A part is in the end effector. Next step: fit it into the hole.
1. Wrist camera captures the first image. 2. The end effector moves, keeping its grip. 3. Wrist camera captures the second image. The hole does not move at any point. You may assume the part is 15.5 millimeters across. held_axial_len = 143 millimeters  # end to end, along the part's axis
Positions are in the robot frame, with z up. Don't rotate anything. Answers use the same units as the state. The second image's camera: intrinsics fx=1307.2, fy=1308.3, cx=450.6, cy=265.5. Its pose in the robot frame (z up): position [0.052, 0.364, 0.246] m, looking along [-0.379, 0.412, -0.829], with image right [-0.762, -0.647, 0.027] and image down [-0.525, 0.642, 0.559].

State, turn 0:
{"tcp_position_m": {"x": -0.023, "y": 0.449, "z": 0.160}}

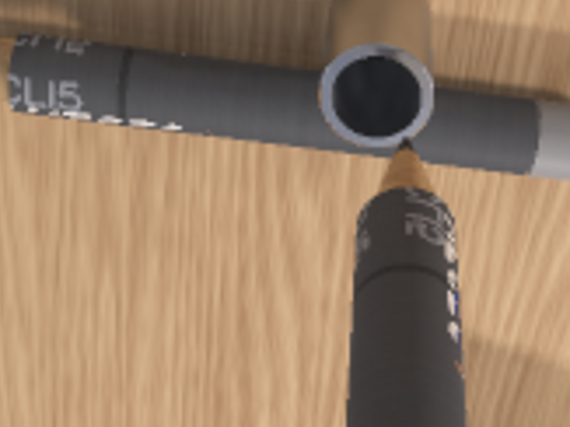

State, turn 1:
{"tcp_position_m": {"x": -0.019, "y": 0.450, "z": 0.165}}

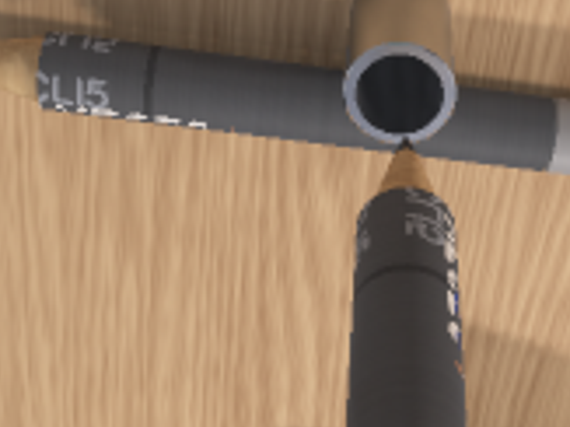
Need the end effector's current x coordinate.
-0.019
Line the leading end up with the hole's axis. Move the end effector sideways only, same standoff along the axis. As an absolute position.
{"x": -0.016, "y": 0.448, "z": 0.165}
